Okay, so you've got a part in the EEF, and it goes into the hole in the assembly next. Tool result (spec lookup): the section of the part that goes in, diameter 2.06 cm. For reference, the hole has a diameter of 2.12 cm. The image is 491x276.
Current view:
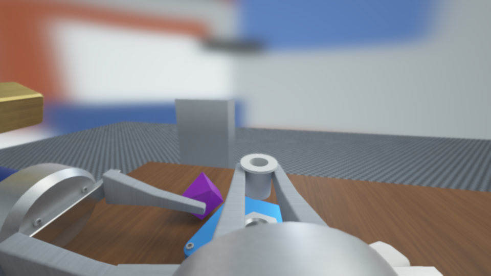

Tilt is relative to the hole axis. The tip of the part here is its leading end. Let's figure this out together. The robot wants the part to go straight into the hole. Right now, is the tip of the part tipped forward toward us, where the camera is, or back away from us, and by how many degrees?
Back away from us, 5 degrees.

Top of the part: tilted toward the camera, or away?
Toward

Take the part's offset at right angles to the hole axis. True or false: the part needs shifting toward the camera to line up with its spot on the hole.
True
